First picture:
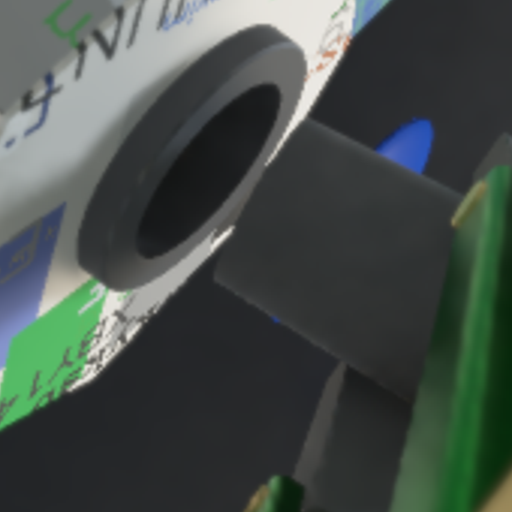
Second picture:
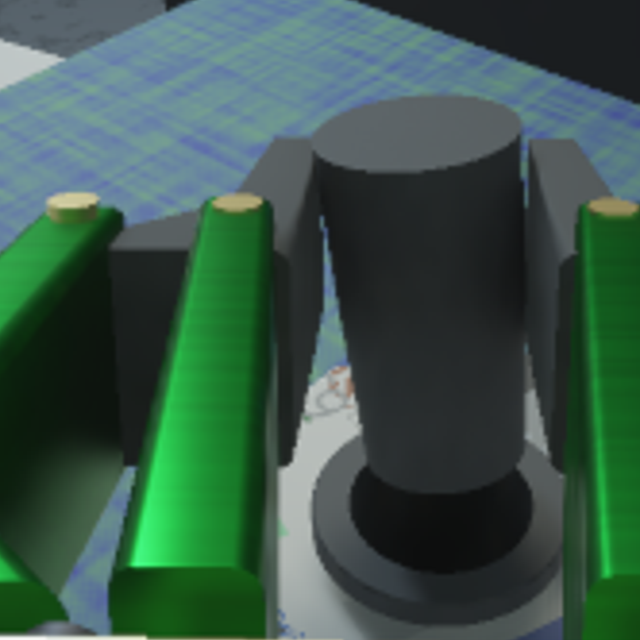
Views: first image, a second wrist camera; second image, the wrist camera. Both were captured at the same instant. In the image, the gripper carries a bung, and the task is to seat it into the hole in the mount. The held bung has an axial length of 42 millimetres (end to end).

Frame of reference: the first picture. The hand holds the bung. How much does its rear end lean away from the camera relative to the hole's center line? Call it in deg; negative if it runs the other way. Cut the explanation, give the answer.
8

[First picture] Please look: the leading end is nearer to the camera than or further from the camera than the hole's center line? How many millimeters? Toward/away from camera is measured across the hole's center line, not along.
Further, 4.8 mm

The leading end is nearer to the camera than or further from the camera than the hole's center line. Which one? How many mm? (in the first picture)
Further, 4.8 mm

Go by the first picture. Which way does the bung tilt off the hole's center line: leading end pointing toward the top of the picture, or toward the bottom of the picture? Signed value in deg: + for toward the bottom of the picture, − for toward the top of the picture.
8

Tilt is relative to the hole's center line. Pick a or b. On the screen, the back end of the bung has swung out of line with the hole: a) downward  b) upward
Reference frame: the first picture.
b

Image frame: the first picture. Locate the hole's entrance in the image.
(210, 171)

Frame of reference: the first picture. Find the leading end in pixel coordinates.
(261, 199)

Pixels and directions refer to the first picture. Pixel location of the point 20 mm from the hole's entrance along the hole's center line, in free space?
(358, 287)

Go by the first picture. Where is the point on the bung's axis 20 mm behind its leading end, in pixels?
(422, 290)

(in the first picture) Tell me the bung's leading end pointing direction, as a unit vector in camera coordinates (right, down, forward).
[-0.87, -0.49, -0.03]

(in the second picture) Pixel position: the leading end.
(445, 444)

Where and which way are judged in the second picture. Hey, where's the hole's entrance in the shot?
(440, 500)

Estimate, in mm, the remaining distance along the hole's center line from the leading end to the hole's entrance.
4.8 mm

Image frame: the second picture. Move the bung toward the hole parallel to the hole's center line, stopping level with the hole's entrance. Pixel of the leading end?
(444, 472)

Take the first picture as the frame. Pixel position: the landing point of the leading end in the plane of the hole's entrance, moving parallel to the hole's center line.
(227, 172)

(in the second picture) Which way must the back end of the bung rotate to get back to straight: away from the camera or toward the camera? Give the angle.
Toward the camera, 10°

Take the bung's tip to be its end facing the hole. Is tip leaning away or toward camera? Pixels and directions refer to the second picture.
toward

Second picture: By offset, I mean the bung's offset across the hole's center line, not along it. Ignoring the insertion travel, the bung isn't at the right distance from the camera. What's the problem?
It's too far from the camera.

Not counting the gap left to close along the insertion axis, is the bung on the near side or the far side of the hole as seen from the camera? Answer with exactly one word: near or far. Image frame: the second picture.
far
